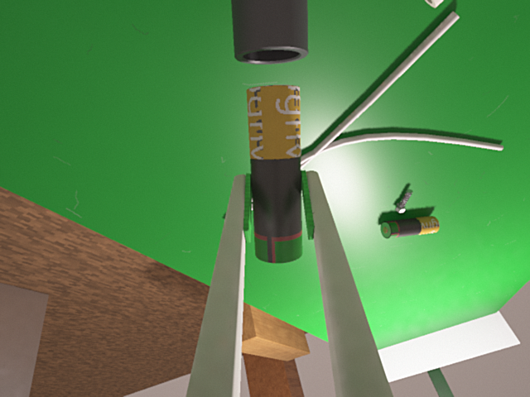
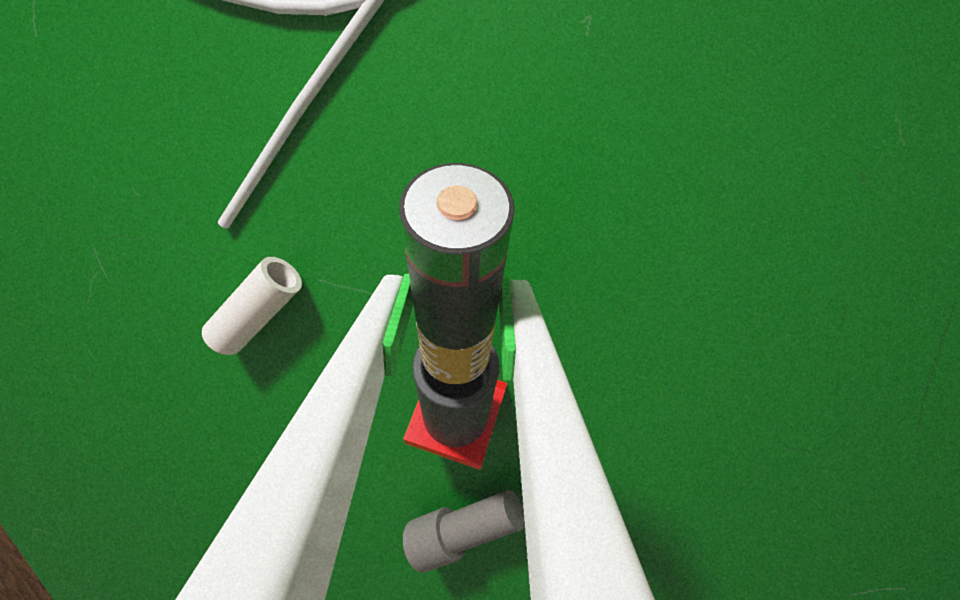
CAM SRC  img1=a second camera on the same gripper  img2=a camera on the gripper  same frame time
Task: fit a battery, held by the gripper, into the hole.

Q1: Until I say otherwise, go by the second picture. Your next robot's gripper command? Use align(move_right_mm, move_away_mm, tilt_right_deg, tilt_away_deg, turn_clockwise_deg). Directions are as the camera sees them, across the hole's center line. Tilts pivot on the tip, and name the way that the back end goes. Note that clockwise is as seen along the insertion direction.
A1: align(0.2, 0.0, 0, 0, 0)
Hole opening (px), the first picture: (271, 57)
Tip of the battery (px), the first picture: (273, 88)
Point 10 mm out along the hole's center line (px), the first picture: (272, 84)
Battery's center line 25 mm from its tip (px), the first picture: (275, 152)
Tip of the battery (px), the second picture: (455, 351)
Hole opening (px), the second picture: (456, 365)
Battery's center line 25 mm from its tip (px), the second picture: (455, 315)
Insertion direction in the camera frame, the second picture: [-0.03, 0.47, 0.88]
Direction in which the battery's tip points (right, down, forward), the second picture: [-0.03, 0.47, 0.88]
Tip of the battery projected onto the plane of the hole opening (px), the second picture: (455, 364)
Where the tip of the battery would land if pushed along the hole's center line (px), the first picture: (271, 57)
